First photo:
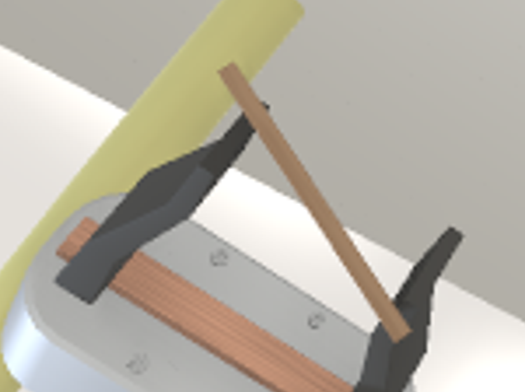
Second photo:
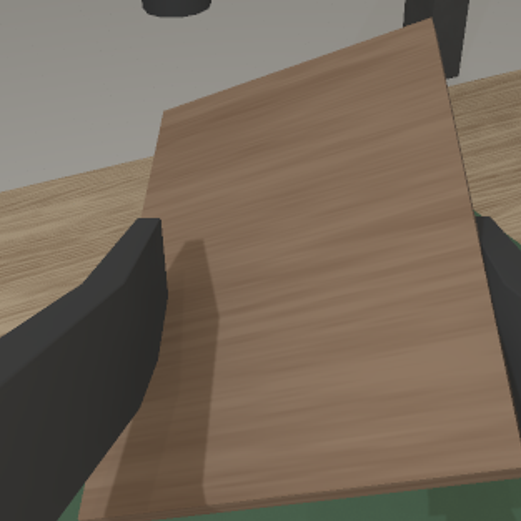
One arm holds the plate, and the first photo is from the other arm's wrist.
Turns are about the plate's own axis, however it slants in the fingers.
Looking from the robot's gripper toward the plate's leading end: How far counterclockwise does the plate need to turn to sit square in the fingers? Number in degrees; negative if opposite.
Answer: -21
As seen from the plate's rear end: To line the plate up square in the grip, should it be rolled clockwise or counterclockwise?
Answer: clockwise
